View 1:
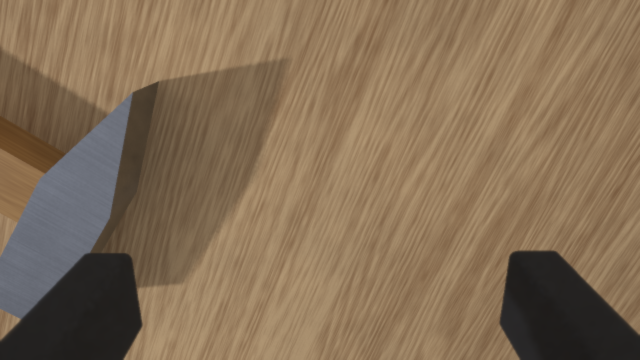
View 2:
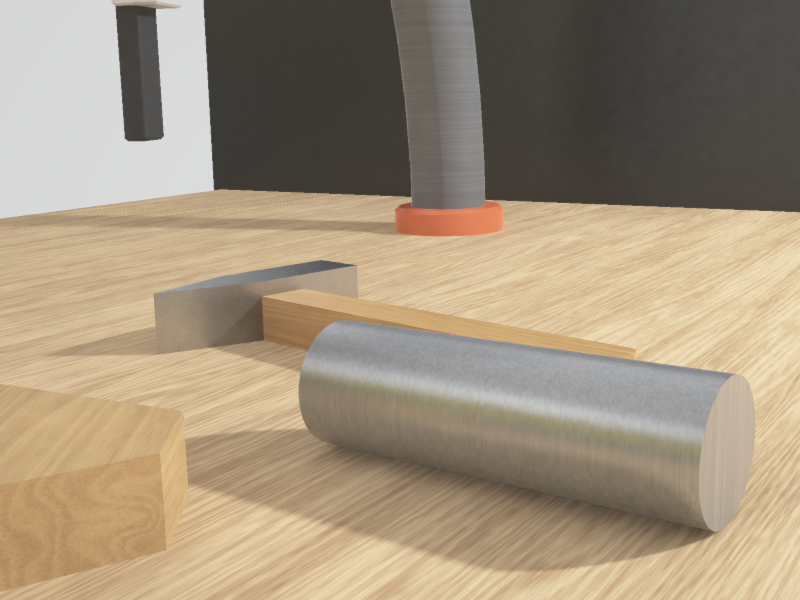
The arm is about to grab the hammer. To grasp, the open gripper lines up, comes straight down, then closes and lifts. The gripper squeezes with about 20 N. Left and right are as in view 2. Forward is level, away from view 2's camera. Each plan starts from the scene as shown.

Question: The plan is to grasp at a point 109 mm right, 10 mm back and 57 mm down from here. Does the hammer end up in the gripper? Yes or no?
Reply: No

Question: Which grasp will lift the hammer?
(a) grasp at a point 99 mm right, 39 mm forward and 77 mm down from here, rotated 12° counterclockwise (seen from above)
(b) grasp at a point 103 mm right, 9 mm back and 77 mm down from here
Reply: (b)
